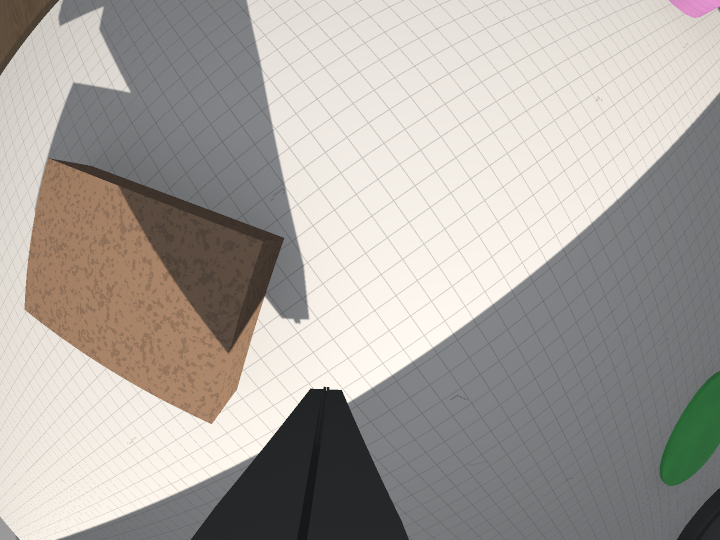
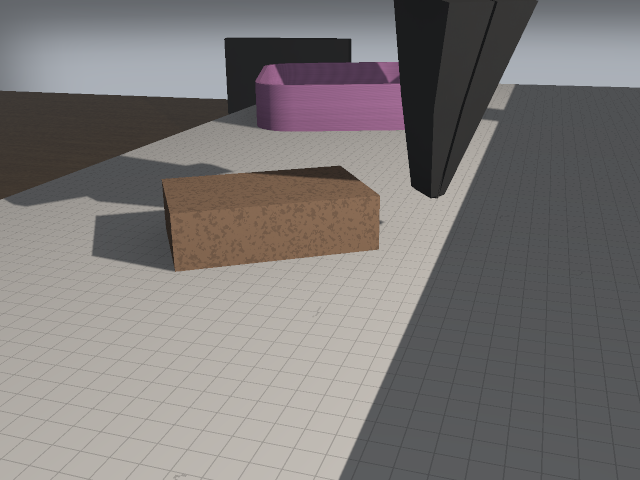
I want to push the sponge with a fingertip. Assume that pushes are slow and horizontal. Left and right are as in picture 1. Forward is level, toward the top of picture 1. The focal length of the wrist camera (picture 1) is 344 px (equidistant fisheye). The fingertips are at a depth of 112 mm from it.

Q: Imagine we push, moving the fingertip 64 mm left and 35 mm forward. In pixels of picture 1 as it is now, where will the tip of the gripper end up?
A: (150, 300)

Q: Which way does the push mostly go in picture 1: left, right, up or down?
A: left

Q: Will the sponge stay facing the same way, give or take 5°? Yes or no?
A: Yes
